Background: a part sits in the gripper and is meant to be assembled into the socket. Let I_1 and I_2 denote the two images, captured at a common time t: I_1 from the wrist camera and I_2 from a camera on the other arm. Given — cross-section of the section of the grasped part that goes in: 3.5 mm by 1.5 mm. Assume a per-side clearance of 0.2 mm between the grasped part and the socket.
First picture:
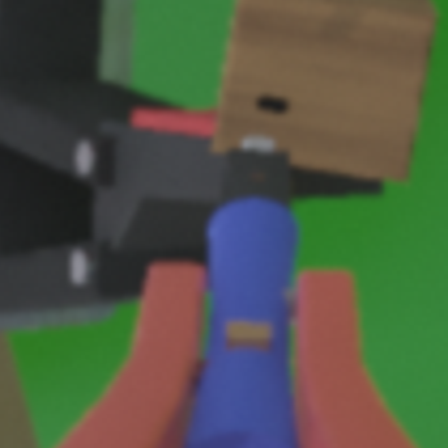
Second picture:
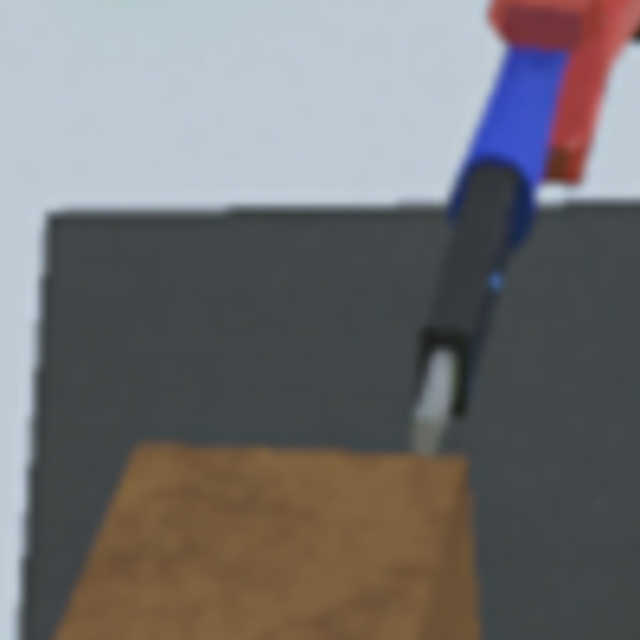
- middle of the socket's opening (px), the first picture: [272, 104]
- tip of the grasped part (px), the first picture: [259, 144]
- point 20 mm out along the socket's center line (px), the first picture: [270, 160]
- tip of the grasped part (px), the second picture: [424, 437]
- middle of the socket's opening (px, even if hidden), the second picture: [364, 525]
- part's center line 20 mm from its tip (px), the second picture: [477, 257]
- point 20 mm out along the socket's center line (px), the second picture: [423, 333]
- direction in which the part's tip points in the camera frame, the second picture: [-0.24, 0.74, -0.62]
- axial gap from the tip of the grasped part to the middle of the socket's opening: 7.6 mm
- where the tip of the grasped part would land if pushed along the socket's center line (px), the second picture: [402, 514]
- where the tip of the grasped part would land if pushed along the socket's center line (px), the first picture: [260, 123]

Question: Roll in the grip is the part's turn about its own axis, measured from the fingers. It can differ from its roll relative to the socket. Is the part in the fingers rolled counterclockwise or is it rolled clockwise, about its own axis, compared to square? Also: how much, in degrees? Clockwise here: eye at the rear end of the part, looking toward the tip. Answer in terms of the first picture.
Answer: Hard to tell from this view: probably between 11° clockwise and 23° counterclockwise. A closer look or another angle would help.

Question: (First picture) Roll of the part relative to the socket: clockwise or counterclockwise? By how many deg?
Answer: Hard to tell from this view: probably between 2° counterclockwise and 36° counterclockwise. A closer look or another angle would help.

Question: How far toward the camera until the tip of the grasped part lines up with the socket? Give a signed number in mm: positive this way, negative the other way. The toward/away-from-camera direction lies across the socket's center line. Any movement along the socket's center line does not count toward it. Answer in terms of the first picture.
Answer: 2.3

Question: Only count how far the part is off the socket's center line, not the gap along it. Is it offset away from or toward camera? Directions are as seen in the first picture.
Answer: Away

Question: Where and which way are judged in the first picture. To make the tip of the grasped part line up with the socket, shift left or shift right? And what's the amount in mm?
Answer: 1.3 mm right

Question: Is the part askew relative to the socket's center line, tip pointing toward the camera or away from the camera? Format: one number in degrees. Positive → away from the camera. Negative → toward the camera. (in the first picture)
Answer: 0
